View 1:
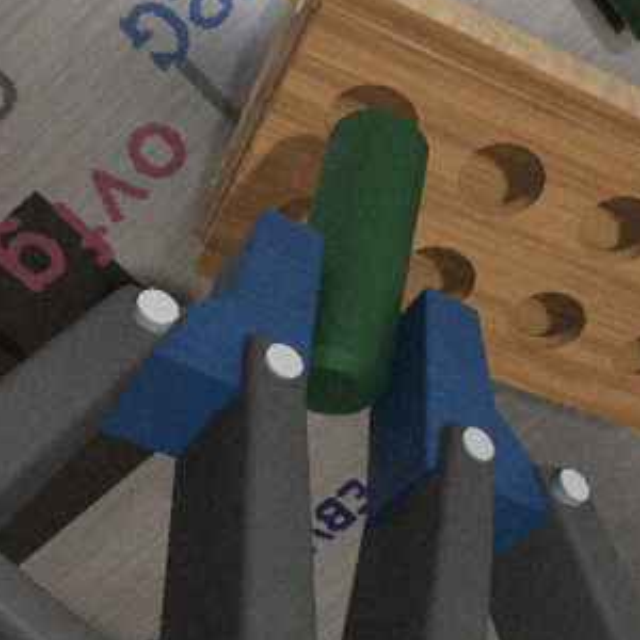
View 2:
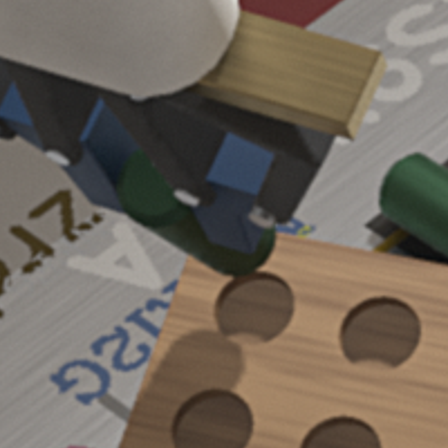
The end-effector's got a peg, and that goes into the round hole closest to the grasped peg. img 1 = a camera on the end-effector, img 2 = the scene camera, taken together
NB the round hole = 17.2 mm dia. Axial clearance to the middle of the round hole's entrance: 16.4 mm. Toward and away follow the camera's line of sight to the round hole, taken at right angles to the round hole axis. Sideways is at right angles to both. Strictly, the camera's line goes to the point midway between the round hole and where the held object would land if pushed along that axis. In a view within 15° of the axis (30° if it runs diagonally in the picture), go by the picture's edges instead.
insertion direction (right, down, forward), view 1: [-0.03, -0.63, 0.78]
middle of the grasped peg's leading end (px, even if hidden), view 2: x=240, y=239
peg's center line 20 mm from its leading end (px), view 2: x=207, y=217
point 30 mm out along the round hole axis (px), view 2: x=221, y=241
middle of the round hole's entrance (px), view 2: x=254, y=307
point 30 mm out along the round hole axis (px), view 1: x=369, y=222
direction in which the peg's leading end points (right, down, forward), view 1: [0.13, -0.78, 0.62]

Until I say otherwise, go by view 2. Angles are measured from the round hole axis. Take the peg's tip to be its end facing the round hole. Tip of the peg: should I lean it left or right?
Left.

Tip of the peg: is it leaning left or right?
Right.
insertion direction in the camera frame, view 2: [0.12, 0.43, 0.90]

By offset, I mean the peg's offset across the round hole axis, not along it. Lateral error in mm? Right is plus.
4 mm

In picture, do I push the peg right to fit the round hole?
No
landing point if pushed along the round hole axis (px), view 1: x=381, y=90

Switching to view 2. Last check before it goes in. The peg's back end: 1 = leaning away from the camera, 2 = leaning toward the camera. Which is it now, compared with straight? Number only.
2

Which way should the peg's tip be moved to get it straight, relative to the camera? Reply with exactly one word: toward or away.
toward
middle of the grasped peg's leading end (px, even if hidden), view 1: x=381, y=138
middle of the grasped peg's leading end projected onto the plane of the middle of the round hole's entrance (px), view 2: x=258, y=275
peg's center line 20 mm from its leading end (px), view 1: x=360, y=229
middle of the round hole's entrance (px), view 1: x=372, y=125

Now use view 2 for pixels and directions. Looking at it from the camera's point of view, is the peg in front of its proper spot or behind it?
behind

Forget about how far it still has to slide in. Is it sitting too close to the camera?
No

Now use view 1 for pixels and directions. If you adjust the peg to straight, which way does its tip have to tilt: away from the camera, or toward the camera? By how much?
Away from the camera, 13 degrees
